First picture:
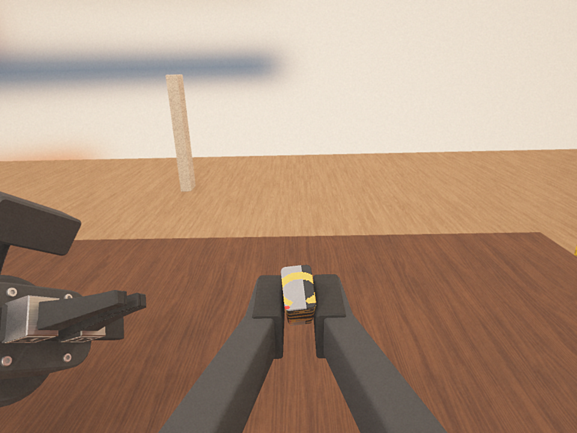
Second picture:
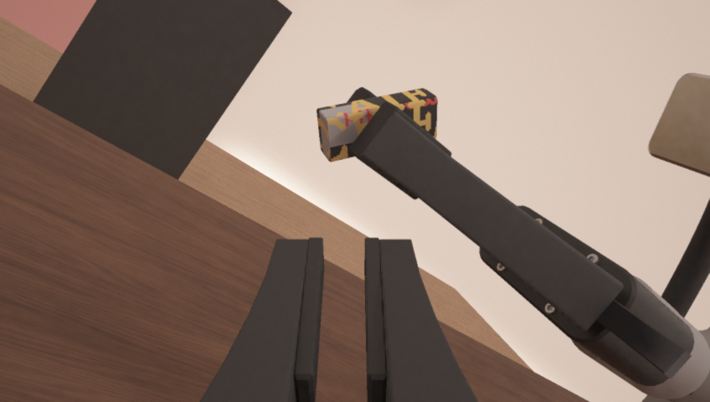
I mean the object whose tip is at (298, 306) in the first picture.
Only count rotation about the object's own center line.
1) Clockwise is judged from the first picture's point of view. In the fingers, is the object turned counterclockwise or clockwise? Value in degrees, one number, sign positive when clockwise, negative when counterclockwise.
-5.9

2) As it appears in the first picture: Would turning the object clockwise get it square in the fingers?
Yes
